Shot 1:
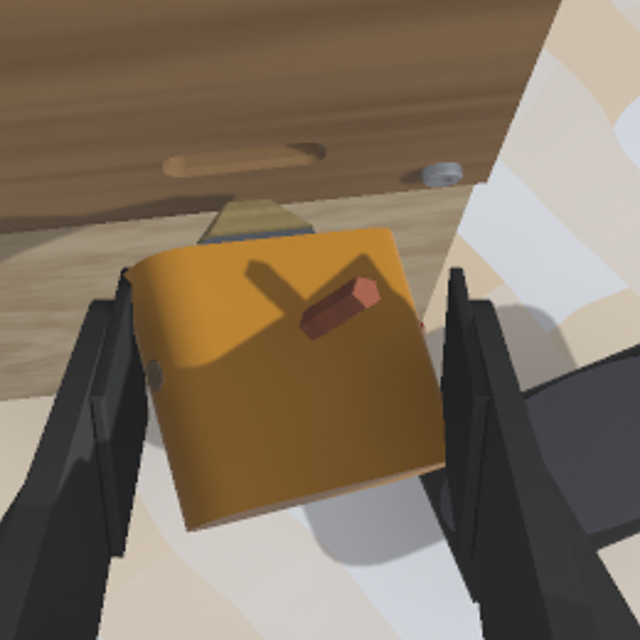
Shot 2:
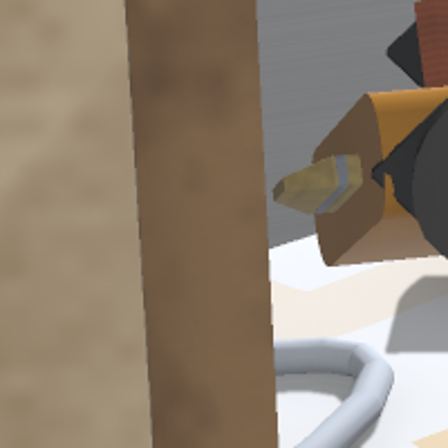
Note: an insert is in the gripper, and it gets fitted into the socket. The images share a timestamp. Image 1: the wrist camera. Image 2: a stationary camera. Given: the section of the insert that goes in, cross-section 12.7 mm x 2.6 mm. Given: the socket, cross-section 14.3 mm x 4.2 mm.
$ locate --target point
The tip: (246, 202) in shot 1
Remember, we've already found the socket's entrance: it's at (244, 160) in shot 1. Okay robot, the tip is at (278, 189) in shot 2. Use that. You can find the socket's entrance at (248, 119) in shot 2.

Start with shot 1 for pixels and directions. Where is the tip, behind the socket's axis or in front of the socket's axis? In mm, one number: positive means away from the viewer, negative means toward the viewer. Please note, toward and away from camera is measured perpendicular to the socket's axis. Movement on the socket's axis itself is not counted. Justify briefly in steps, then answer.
Shot 1: tip at (246, 202), socket at (244, 160)
Shot 2: tip at (278, 189), socket at (248, 119)
Let g be the gap along the axis, d the offset away from shot 1's camera, and s the offset to the right in shot 1
s ≈ -0.2 mm
In shot 1 it looks 4.2 mm out along the axis: 0.93 g + 0.37 d = 4.2
In shot 2 it looks 5.9 mm across the axis (down is positive): 0.95 d - 0.31 s = 5.9
Solving: g = 2.1 mm, d = 6.1 mm
Final answer: +6.1
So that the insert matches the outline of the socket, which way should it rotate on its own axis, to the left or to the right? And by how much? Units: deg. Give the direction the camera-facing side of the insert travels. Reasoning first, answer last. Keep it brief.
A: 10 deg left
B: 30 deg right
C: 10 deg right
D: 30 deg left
Across its tip, its midline runs from (224, 204) to (269, 201)
Matched to the socket, that would run from (221, 209) to (272, 196)
So it's rolled about 30° to the right
Final answer: D
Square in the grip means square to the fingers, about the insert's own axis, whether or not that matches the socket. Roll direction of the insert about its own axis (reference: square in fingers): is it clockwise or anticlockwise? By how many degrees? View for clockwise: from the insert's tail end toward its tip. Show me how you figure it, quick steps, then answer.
Across its tip, its midline runs from (224, 204) to (269, 201)
Square in the fingers, that would run from (221, 209) to (272, 196)
So it's rolled about 31° clockwise
Final answer: Clockwise, 31 deg
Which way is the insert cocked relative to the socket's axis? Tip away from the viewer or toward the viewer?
Toward
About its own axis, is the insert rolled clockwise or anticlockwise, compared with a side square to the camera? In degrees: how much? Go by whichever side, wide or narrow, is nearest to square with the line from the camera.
Clockwise, 33 deg
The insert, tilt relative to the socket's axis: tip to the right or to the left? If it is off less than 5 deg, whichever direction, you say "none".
Left
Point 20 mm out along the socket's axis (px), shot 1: (266, 364)
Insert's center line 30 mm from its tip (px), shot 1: (330, 493)
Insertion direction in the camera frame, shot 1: [-0.11, -0.97, 0.22]
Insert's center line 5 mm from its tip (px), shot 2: (338, 184)
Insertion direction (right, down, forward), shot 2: [-0.99, 0.06, -0.11]
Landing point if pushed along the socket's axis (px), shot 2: (252, 191)
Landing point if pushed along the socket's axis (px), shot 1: (244, 183)
